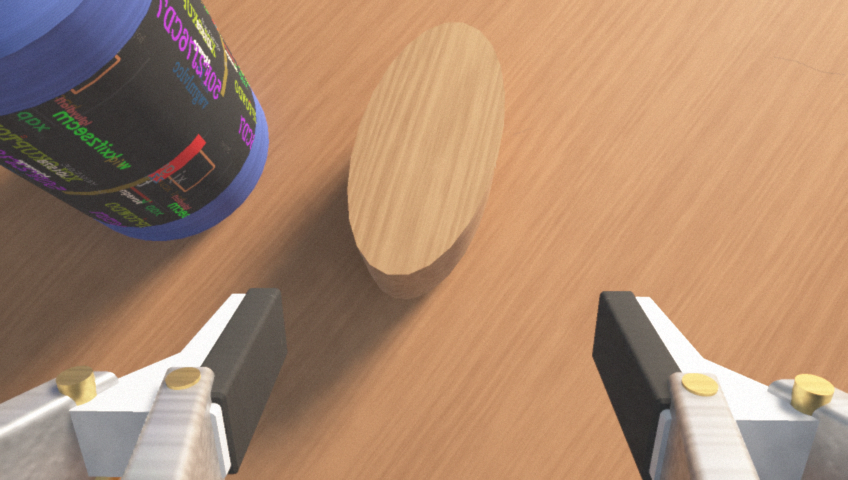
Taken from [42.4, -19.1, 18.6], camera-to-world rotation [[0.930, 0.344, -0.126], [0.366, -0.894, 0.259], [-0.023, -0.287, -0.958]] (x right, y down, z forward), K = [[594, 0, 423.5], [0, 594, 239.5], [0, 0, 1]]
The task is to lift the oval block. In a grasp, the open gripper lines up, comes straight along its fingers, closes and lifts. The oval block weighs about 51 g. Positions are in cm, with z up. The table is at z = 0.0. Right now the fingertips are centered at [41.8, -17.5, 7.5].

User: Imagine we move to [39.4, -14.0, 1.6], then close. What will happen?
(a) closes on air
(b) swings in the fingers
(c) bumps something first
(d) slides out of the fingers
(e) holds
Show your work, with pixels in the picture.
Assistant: Open fingertips: [311, 218] and [503, 219]
Their height above the table: 1.6 cm
Way in: clear.
The fingers overlap it by 2.7 cm from their tips.
Width at the pads: 3.8 cm
Once gripped, the pads press on it about 10° from head-on.
Weight: about 51 g
Center of mass: [428, 164]
The pads can hold that.
Answer: e

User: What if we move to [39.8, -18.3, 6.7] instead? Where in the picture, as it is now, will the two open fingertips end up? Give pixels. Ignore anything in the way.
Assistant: [189, 332] and [476, 335]

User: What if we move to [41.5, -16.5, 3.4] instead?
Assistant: [329, 308] and [553, 310]

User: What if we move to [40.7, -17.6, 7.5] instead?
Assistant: [232, 308] and [538, 311]

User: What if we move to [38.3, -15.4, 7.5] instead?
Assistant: [174, 163] and [458, 164]

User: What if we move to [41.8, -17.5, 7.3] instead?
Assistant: [287, 323] and [592, 326]

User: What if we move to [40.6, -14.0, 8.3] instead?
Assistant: [294, 126] and [595, 126]

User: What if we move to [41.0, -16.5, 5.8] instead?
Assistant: [290, 280] and [553, 282]
